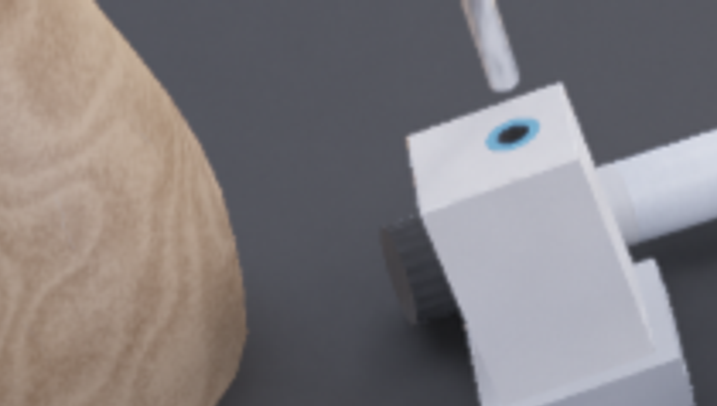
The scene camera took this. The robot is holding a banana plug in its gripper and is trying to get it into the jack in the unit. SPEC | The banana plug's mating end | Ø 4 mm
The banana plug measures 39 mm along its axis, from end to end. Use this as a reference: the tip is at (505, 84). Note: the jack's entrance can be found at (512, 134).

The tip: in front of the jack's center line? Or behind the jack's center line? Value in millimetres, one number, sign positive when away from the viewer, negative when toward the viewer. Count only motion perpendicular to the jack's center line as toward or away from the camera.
9.9
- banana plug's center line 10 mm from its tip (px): (484, 20)
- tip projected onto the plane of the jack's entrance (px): (509, 94)
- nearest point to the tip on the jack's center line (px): (509, 125)
